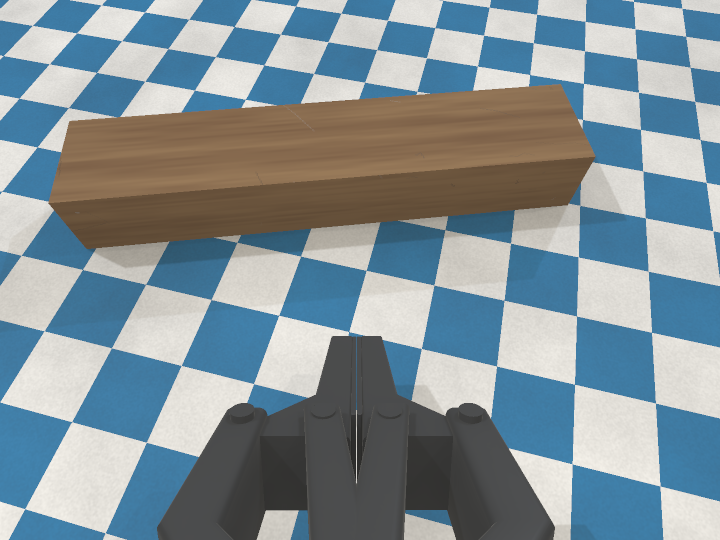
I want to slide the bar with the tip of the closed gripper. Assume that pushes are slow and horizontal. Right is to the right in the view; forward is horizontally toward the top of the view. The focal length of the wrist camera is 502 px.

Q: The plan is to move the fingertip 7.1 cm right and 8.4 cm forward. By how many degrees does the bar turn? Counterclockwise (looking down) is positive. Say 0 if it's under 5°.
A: 14

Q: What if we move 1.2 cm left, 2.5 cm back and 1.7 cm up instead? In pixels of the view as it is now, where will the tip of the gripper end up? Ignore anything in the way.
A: (298, 448)

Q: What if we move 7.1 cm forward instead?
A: (357, 163)
